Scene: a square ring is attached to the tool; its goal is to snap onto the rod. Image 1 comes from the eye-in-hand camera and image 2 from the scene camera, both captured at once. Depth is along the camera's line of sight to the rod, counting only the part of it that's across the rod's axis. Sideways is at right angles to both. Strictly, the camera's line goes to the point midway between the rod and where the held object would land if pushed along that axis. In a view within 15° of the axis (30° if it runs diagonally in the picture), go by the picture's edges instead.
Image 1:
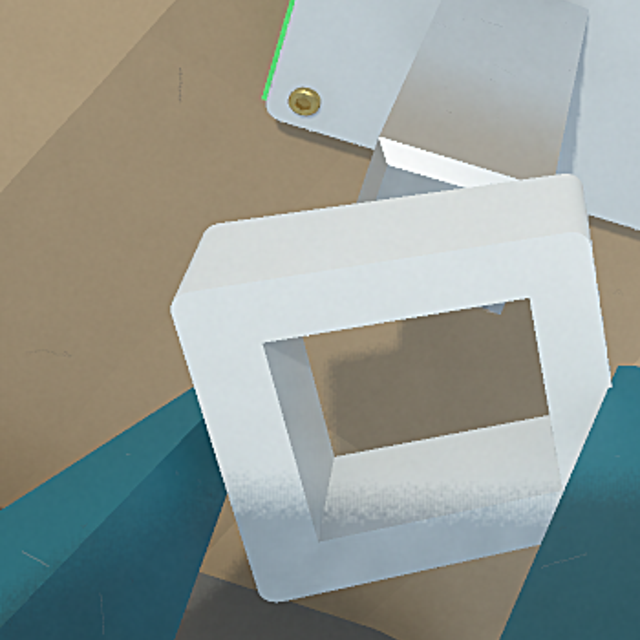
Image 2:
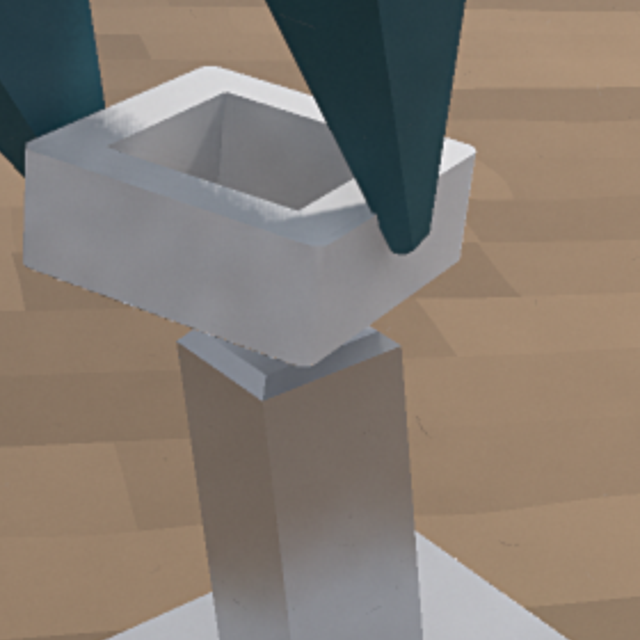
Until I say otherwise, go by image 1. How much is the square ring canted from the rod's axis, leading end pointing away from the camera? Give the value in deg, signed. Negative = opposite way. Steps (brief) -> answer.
Leading end at (429, 346)
10 mm back along its center line: (424, 395)
If it were straight, that would be at (411, 405)
The difference has a component of 11.2 px closer to the camera
At about 7.02 px/mm, that's 11.2 / 7.02 = 1.6 mm
Its rear end leans asin(1.6 / 10) = 9° that way, so its leading end points farther from the camera
So: 9
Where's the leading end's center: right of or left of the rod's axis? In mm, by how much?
2.5 mm right
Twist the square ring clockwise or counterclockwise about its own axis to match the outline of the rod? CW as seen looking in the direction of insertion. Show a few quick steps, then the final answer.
Across its leading end, its midline runs from (243, 378) to (602, 316)
Matched to the rod, that would run from (245, 309) to (593, 378)
So it's rolled about 26° counterclockwise
So: clockwise
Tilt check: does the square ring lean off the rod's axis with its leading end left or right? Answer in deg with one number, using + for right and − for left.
-6
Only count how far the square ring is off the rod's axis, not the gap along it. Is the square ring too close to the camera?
No.
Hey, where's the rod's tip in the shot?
(439, 239)
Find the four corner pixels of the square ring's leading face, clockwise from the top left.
(198, 225), (580, 170), (621, 446), (283, 515)
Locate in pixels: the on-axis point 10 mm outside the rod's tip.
(423, 289)
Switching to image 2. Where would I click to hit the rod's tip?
(286, 329)
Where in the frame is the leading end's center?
(249, 261)
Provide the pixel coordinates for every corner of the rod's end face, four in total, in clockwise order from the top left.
(195, 327), (305, 287), (378, 331), (266, 375)
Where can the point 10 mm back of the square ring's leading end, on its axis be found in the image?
(256, 184)
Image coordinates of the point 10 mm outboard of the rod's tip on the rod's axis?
(278, 257)
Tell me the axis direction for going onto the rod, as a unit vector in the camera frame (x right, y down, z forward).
[0.05, 0.85, 0.52]
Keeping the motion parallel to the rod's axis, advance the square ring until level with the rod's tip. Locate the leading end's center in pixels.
(259, 352)
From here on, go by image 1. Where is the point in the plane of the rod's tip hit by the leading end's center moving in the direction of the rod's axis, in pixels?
(449, 281)
